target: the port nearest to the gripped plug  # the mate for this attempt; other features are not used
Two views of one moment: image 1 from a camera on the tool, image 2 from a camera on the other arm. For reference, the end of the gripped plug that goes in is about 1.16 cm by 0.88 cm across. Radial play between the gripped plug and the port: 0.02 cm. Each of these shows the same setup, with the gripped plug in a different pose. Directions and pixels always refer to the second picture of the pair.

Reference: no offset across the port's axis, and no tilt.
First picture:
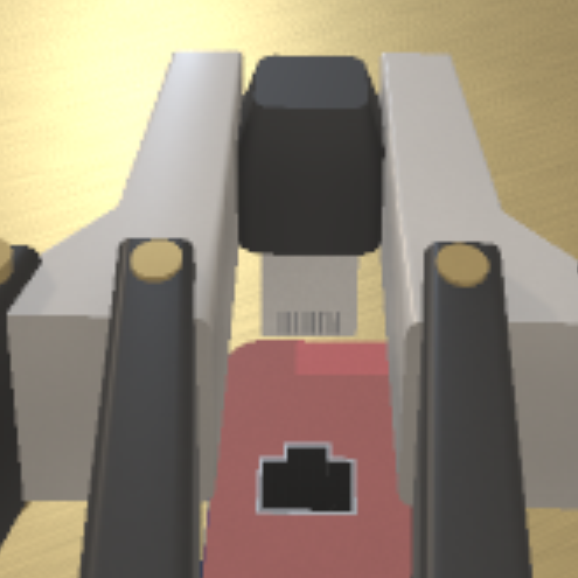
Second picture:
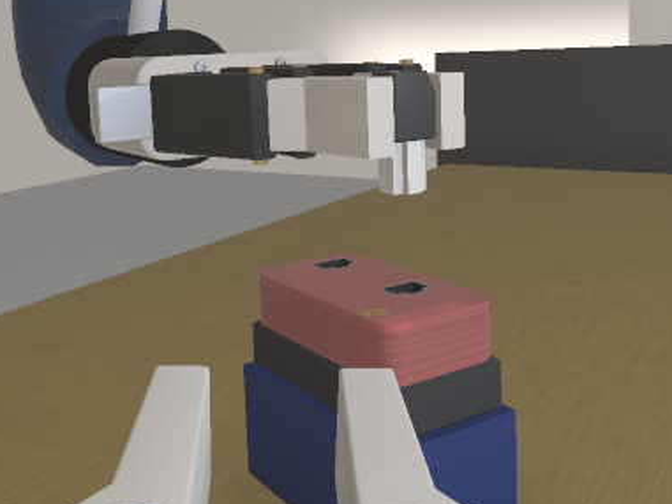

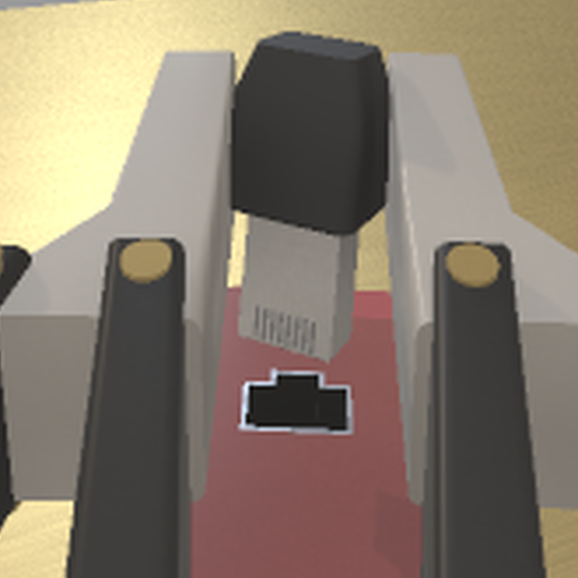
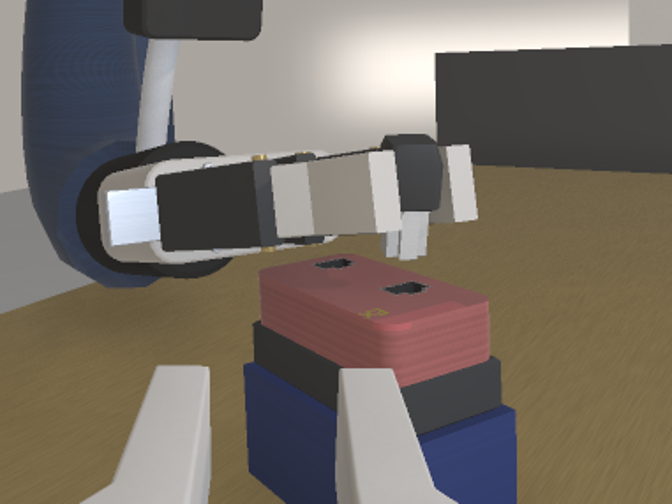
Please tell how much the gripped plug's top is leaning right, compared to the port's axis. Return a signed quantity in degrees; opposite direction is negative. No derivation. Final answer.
+5
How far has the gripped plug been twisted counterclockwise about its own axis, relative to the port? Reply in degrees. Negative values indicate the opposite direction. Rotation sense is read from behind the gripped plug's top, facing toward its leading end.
-24
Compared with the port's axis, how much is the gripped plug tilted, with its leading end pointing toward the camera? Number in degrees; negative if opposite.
-10
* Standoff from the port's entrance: 10.0 mm

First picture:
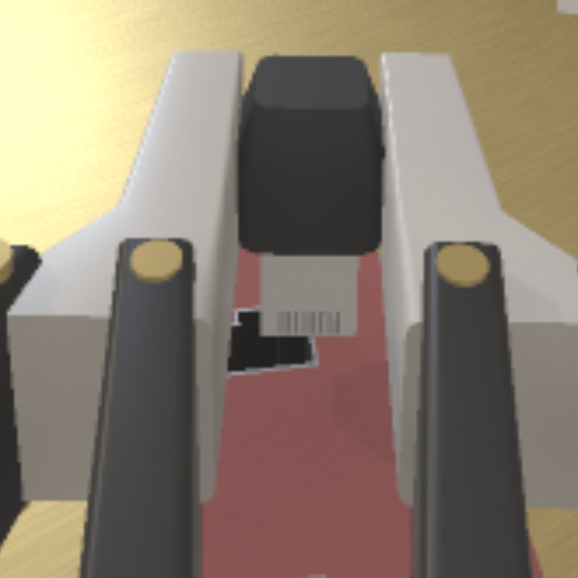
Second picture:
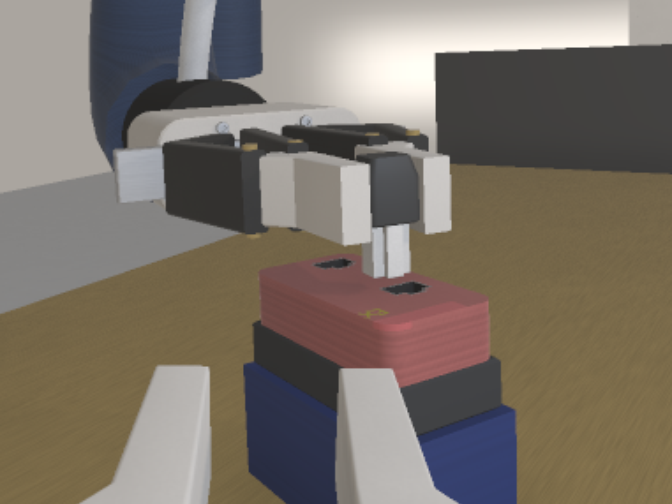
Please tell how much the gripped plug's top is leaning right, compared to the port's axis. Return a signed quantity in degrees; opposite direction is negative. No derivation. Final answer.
0
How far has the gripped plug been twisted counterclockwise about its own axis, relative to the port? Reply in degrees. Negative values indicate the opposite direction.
-9
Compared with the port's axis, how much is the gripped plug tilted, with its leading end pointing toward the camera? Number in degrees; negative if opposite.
0
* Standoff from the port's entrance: 5.1 mm

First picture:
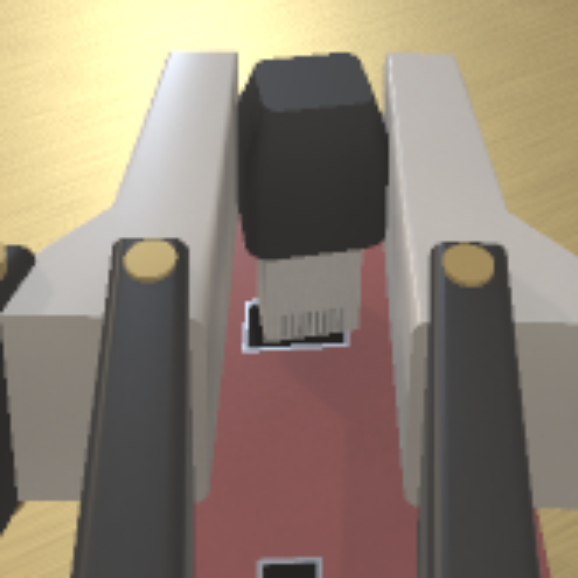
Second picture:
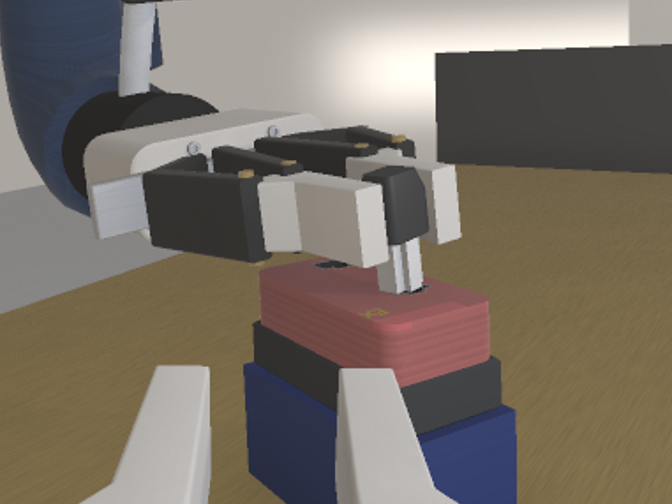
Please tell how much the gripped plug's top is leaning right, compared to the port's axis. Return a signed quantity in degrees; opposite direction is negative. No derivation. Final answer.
-4
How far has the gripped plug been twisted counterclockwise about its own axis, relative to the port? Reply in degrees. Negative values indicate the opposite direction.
+12
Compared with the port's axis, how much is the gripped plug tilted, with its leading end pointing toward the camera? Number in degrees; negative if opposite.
-4
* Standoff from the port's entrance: 0.7 mm

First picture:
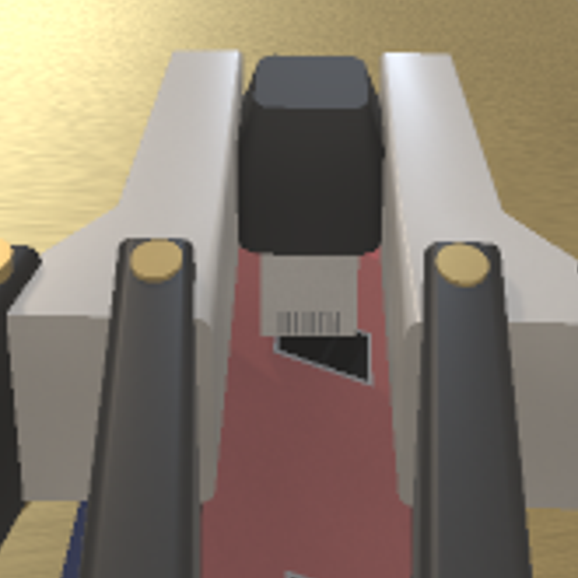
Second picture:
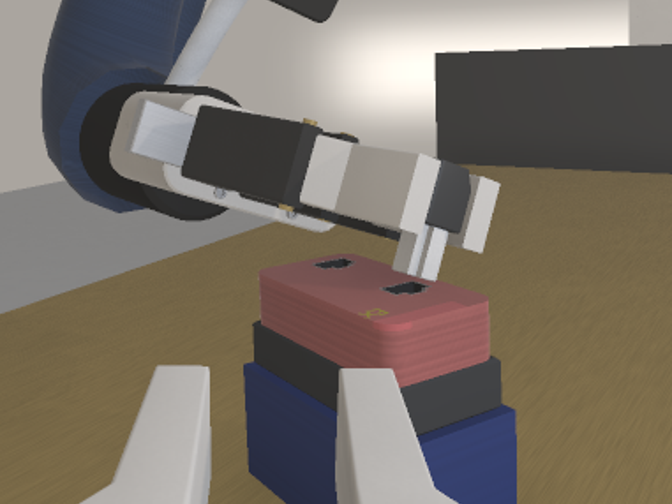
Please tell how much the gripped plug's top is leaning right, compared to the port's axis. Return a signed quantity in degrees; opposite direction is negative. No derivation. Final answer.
+16
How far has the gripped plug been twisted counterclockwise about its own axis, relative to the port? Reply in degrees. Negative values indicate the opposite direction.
+2
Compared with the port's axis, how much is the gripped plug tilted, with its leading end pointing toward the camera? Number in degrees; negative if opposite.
+14
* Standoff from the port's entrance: 3.0 mm

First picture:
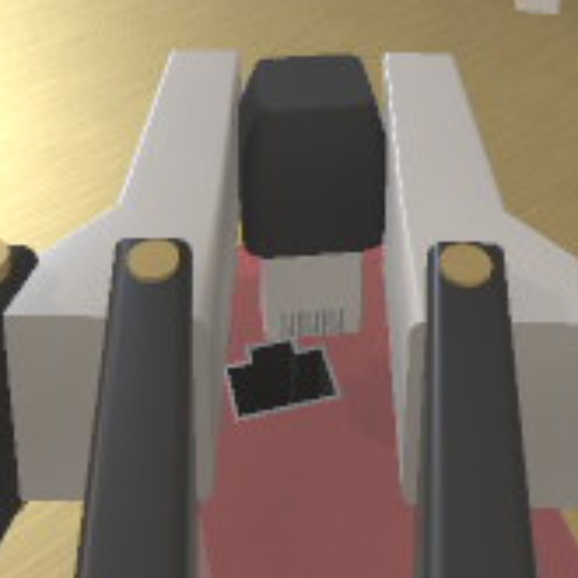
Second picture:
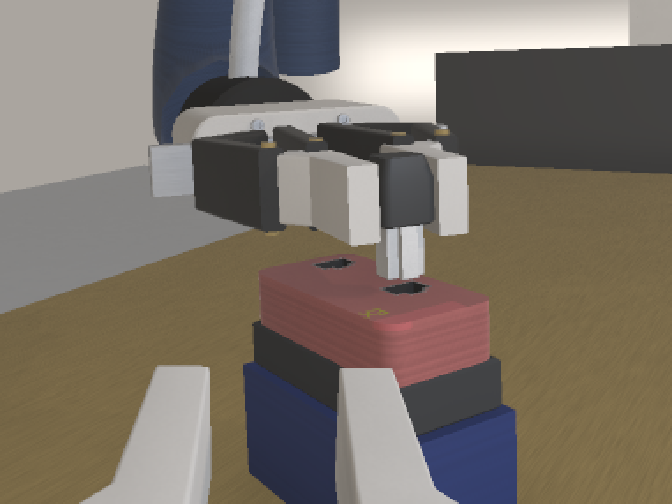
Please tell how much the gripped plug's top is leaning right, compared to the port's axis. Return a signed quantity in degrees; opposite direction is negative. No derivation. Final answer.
0
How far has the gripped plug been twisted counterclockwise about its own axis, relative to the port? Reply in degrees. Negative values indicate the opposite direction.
-9
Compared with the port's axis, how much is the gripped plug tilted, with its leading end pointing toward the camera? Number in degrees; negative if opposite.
0
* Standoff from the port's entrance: 5.4 mm
